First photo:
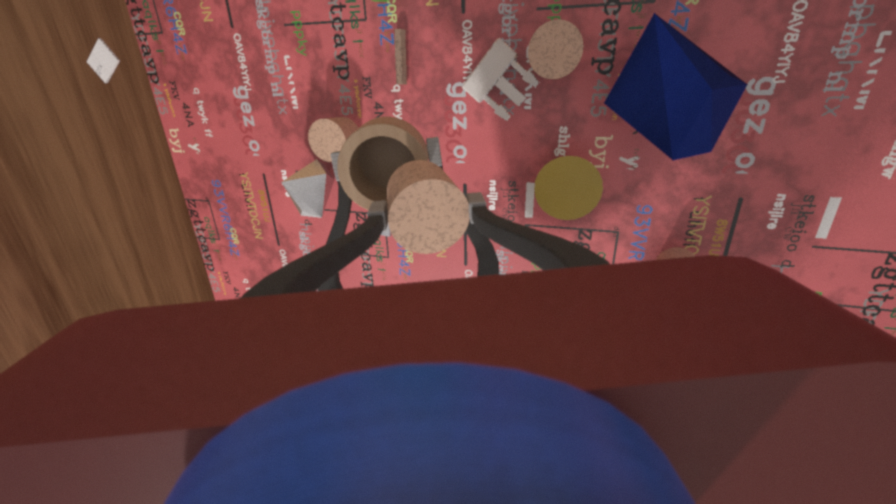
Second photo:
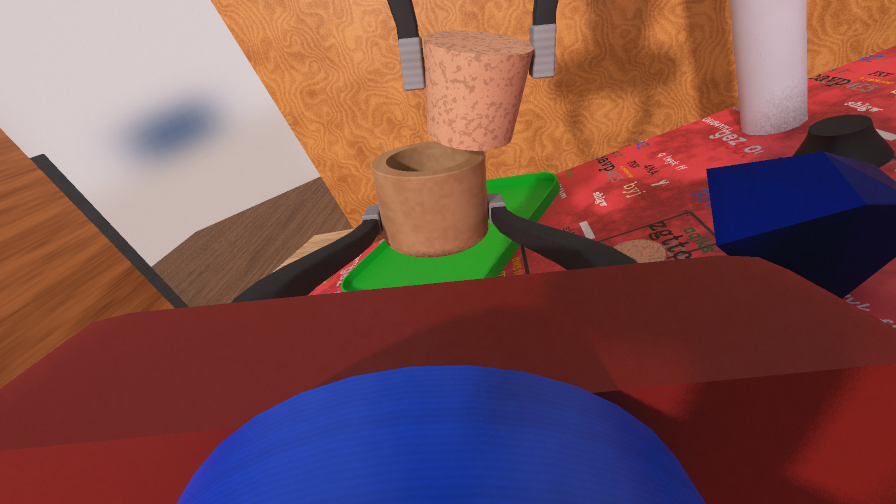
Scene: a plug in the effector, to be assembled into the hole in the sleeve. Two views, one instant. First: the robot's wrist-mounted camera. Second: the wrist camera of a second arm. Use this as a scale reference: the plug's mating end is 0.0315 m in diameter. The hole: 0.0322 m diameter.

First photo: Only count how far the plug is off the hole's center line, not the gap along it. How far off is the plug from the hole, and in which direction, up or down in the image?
7 mm down
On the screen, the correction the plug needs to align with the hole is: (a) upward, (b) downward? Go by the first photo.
(a) upward
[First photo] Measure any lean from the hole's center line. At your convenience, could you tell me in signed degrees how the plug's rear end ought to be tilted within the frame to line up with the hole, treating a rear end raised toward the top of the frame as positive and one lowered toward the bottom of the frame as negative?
+7°
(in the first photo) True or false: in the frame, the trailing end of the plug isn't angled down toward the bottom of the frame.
False
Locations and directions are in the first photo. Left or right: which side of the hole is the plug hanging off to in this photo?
right
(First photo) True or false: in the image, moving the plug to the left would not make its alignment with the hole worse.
True
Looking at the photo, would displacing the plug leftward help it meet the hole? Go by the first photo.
Yes
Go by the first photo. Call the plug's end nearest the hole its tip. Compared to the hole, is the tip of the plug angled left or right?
Left.
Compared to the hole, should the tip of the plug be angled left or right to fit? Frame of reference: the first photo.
Right.
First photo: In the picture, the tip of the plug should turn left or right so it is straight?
right
